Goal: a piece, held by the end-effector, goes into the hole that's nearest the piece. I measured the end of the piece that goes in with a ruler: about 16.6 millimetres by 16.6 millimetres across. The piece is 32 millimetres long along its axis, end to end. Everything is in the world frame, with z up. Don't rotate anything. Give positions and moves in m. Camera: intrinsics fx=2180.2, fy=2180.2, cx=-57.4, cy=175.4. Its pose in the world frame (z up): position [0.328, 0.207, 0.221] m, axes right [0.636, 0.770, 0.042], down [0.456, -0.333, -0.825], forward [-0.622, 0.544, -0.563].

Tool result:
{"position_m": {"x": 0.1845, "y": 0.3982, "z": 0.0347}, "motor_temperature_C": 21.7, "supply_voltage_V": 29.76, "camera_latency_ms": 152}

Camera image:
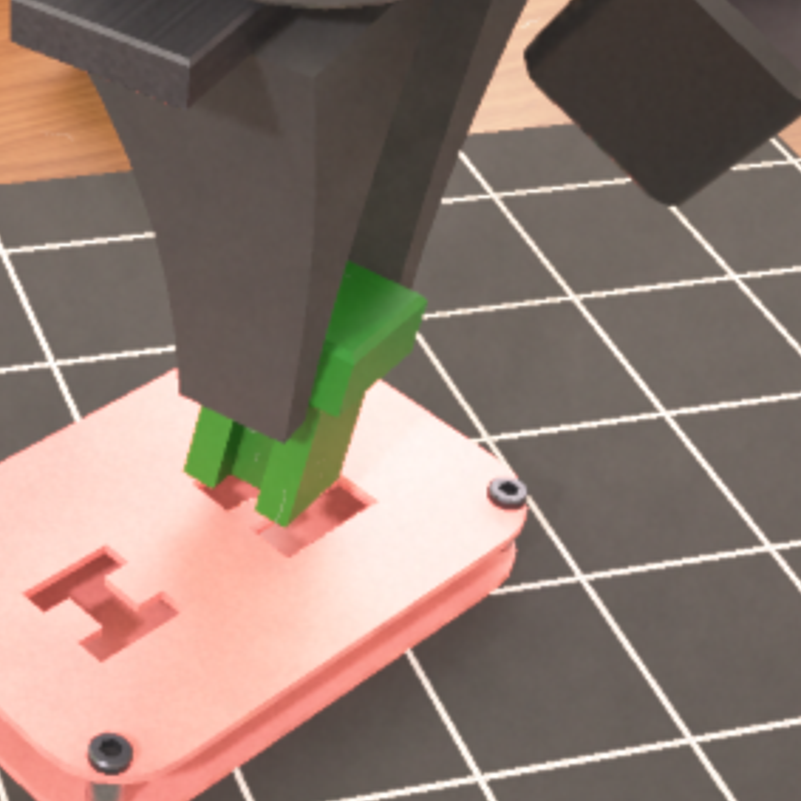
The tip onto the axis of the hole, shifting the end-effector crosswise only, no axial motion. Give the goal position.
{"x": 0.1852, "y": 0.4034, "z": 0.0347}
